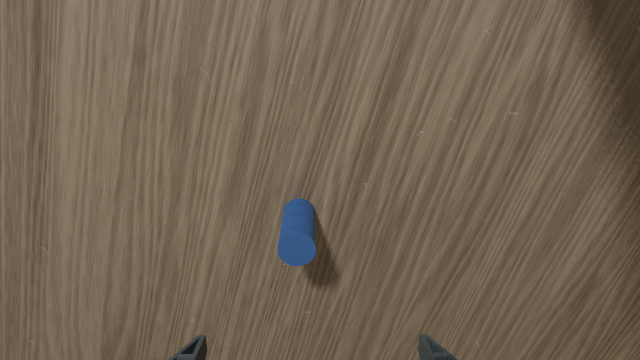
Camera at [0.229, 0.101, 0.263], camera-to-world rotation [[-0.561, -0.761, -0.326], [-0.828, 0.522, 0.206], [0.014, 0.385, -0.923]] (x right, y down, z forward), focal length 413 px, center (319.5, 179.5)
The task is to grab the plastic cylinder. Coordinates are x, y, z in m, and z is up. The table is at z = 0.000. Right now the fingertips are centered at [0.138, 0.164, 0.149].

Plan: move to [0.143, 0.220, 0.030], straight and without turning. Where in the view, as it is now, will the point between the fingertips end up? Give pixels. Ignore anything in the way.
[238, 238]

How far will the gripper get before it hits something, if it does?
About 0.112 m

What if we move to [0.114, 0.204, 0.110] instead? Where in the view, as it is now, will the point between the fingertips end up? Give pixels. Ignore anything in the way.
[273, 350]

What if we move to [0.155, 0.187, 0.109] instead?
[249, 276]
